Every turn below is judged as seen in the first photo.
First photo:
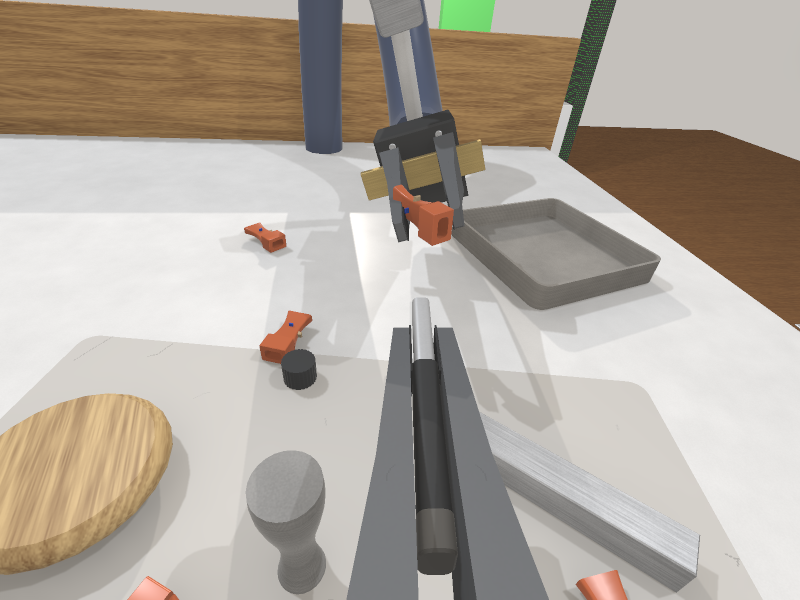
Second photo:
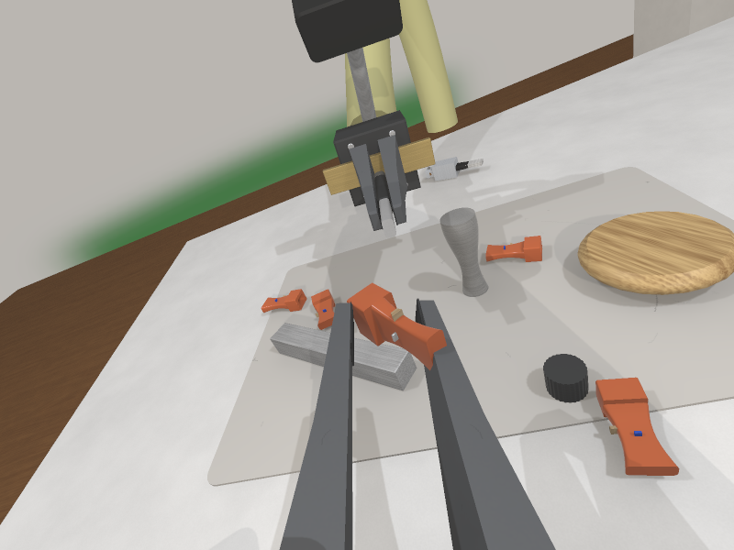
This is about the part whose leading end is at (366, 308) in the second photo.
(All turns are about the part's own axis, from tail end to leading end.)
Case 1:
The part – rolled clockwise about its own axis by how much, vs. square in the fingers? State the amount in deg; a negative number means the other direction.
20

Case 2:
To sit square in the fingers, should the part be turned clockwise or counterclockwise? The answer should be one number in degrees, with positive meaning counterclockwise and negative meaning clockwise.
20
